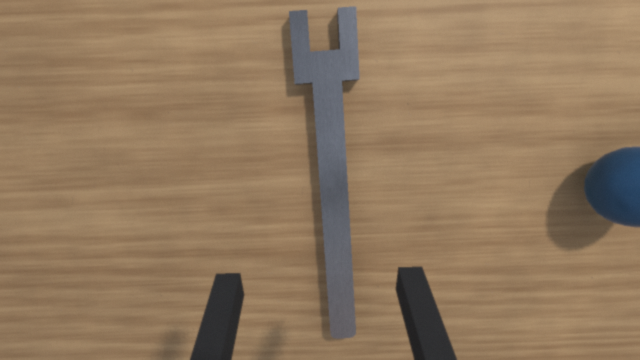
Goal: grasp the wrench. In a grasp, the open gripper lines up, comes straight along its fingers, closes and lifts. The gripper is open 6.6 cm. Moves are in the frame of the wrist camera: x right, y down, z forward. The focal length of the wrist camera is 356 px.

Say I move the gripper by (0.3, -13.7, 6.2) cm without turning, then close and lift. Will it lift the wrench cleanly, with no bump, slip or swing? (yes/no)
no

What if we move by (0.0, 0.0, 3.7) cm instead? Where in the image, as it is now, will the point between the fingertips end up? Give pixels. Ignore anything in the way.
(319, 261)

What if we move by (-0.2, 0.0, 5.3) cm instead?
(316, 254)

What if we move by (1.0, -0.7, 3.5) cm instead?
(339, 249)
